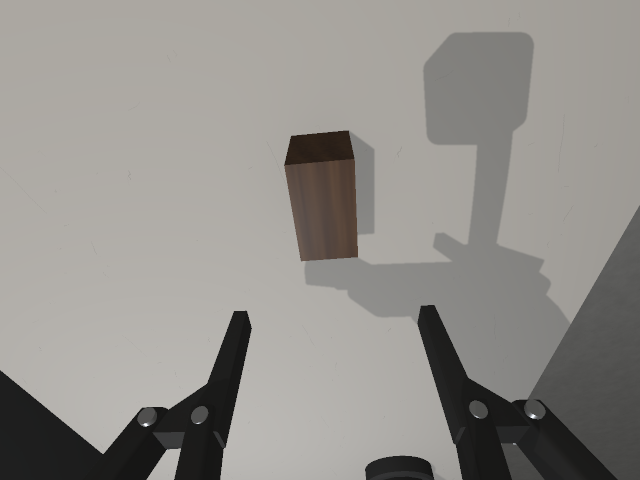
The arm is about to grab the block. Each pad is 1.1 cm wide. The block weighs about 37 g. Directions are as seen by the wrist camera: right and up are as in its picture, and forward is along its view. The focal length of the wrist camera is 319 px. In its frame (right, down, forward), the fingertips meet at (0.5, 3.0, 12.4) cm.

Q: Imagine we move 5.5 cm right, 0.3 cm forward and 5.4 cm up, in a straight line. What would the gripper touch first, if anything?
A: Nothing
